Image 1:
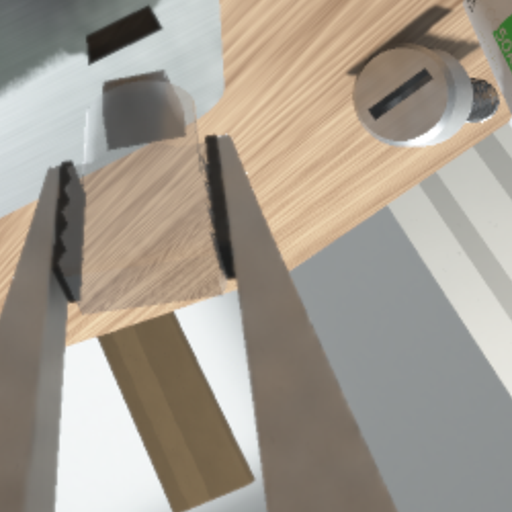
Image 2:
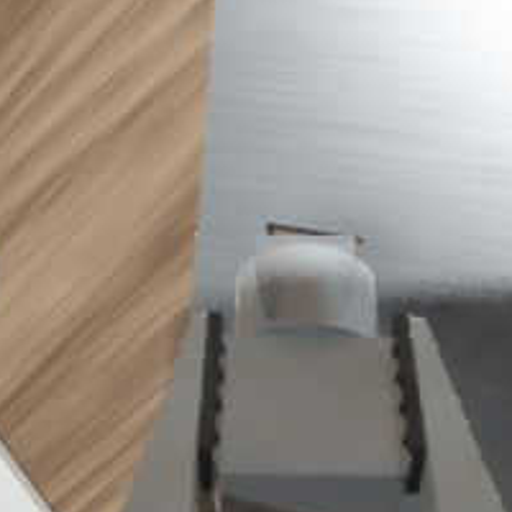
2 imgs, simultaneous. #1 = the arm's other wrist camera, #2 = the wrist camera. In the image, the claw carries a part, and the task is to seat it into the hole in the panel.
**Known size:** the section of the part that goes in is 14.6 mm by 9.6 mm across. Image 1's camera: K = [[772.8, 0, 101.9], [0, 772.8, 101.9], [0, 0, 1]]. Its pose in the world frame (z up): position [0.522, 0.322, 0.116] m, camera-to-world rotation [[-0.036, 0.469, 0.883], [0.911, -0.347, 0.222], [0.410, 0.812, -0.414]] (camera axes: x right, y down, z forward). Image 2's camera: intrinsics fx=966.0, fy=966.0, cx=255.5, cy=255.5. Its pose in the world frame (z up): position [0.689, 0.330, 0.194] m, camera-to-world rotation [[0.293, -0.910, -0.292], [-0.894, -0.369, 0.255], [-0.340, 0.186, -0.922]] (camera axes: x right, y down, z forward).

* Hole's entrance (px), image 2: (310, 263)
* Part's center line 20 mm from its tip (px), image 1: (141, 170)
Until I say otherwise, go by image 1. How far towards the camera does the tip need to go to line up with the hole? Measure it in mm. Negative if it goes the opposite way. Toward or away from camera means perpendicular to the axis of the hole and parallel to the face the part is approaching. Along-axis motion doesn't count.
3.1
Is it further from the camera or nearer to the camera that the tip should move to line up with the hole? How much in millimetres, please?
3.1 mm nearer
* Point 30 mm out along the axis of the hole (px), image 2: (246, 306)
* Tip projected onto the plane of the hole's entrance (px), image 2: (325, 245)
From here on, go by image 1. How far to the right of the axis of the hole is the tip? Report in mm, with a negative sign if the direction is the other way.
-2.4
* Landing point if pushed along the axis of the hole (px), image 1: (114, 46)
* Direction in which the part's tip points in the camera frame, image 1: [0.02, -0.65, 0.76]
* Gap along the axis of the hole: 11.2 mm
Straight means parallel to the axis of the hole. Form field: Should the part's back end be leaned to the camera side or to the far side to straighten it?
The back end should be leaned 30° to the far side.
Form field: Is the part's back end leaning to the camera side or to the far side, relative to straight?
The back end leans 30° to the camera side.
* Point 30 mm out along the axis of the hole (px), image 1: (195, 169)
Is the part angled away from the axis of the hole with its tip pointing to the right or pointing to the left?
Right
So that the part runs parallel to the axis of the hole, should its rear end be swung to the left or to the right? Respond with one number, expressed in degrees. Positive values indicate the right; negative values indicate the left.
16
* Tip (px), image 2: (304, 259)
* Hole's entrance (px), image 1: (121, 34)
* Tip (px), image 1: (139, 94)
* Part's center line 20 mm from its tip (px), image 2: (306, 355)
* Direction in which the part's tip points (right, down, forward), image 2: [0.02, -0.65, 0.76]
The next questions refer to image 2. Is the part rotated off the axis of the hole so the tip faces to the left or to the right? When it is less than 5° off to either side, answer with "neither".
Left
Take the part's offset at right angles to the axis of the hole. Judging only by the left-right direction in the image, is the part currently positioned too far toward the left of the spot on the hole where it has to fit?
No
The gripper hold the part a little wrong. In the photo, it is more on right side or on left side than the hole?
Right side
